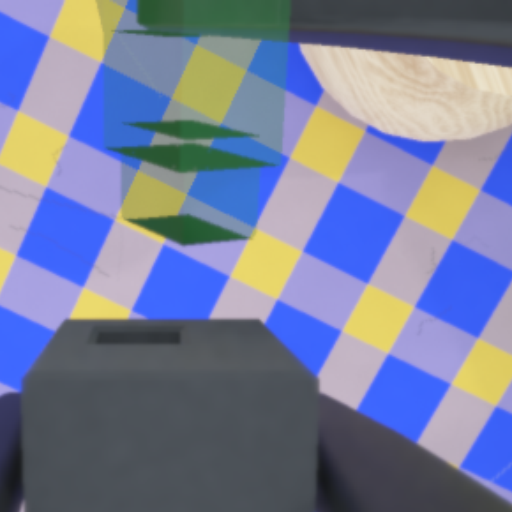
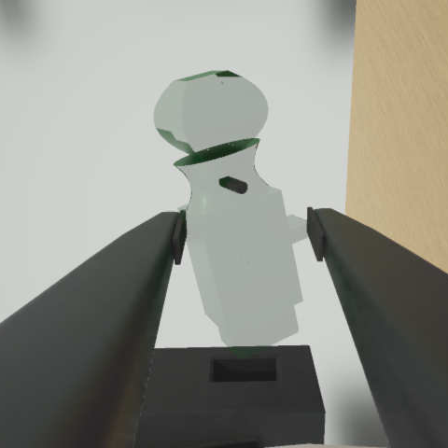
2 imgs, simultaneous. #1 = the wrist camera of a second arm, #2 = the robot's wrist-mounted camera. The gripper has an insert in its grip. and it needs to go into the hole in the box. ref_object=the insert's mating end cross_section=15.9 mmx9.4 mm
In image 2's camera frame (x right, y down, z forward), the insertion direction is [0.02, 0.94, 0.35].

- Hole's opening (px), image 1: (139, 334)
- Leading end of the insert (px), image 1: (185, 229)
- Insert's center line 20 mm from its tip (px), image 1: (191, 46)
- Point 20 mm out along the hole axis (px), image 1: (138, 155)
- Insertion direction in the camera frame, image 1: [0.00, 0.98, 0.21]
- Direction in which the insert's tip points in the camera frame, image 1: [-0.01, 0.92, 0.39]
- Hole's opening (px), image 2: (245, 367)
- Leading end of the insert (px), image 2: (260, 338)
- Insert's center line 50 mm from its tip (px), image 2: (212, 130)
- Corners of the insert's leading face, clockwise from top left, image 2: (224, 343), (278, 318), (297, 332), (241, 360)
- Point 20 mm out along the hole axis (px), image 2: (244, 296)
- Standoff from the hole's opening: 11.9 mm
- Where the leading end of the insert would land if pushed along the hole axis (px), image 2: (260, 380)
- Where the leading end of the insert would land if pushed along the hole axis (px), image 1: (185, 330)
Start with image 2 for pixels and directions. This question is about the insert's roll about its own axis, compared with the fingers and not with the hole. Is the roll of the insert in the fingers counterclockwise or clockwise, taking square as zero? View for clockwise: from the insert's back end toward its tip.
Counterclockwise
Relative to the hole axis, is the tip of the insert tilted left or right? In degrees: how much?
Right, 11°
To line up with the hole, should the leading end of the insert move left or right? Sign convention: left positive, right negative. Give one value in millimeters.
3.8
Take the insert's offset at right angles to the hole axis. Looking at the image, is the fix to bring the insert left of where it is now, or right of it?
The fix is to bring it left.
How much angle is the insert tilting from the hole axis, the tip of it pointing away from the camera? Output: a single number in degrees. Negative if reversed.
1
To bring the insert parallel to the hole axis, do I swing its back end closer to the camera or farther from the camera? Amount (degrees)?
Farther, 1°
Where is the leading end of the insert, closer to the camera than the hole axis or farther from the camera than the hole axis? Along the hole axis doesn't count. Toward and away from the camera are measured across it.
Closer
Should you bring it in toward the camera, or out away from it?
Out away from it
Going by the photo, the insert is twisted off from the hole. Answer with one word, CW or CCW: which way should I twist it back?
CW
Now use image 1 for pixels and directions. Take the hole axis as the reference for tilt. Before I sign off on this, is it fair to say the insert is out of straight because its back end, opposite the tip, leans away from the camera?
No
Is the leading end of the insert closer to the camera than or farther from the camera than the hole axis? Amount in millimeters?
Farther, 3.7 mm
